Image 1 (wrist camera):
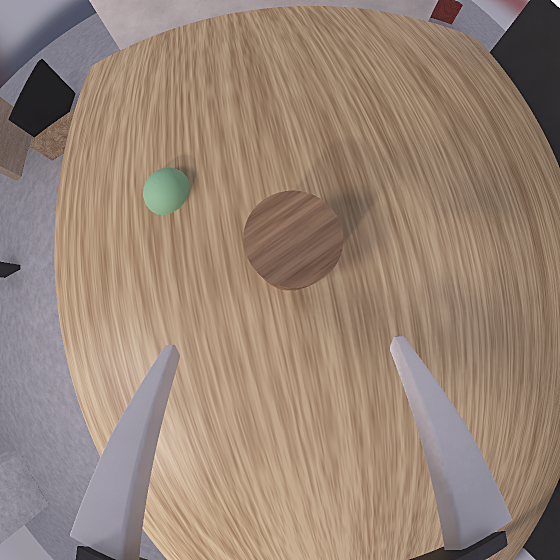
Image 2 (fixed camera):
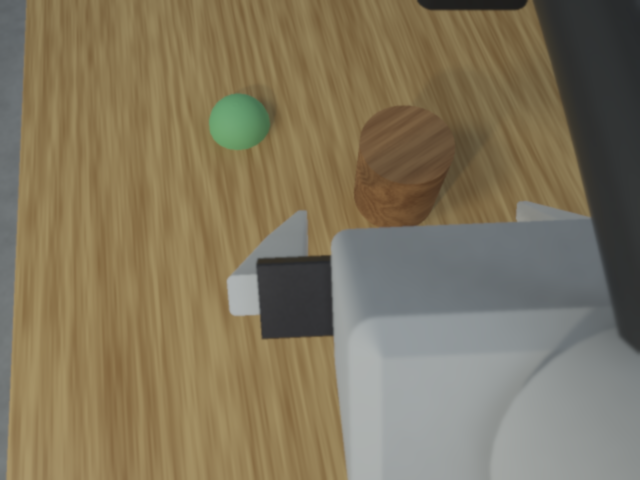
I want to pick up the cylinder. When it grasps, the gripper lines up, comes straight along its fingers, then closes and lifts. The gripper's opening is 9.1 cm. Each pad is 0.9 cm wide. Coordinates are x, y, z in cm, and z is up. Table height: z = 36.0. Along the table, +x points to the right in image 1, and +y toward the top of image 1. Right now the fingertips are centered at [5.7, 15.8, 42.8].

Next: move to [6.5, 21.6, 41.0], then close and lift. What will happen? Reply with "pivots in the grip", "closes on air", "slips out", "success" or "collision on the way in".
success

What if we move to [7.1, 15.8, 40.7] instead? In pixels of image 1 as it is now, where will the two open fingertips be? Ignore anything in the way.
[219, 343] and [398, 333]

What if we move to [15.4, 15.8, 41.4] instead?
[390, 343] and [508, 323]

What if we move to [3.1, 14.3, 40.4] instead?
[154, 364] and [321, 365]

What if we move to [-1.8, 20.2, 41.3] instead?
[81, 259] and [221, 246]
